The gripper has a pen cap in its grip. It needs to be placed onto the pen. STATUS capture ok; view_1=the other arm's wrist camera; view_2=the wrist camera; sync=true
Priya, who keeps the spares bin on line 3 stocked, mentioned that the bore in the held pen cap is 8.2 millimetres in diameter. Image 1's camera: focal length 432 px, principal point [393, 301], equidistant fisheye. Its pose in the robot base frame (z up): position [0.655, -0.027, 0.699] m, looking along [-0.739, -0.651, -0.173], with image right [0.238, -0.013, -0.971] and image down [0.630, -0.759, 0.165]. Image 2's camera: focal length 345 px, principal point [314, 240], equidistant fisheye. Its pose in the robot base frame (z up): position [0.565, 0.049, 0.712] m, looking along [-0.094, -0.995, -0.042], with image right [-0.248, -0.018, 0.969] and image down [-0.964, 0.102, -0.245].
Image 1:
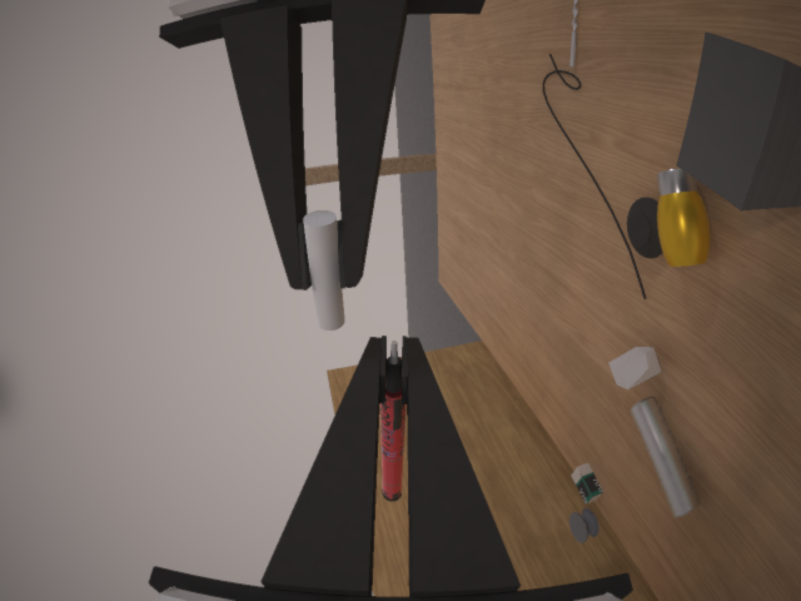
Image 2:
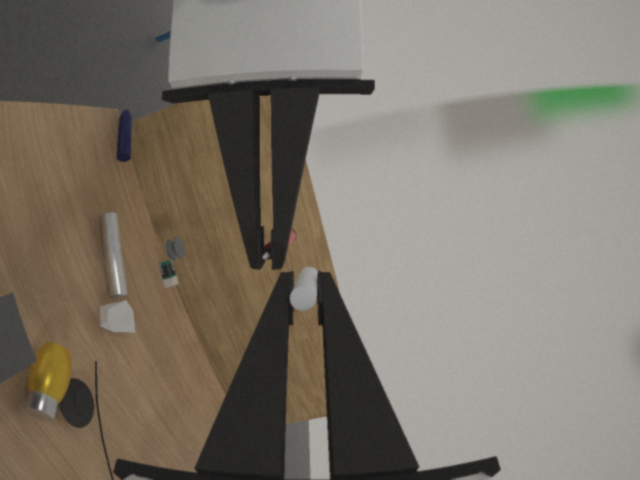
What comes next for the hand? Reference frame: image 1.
Shift the pen cap 24.1 mm to the right and 13.3 mm toward the viewer. Then push it straight on.
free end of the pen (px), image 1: [394, 342]
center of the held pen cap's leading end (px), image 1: [331, 321]
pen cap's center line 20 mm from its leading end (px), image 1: [326, 281]
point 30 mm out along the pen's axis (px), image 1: [395, 279]
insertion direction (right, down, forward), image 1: [-0.01, 0.76, 0.65]
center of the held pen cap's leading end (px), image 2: [308, 276]
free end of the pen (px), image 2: [264, 257]
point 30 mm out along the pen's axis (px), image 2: [253, 266]
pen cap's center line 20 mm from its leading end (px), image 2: [306, 284]
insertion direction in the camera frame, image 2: [0.04, -0.11, 0.99]
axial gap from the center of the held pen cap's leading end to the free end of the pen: 0.1 mm
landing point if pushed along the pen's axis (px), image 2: [308, 276]
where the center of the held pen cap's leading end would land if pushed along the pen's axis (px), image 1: [331, 321]
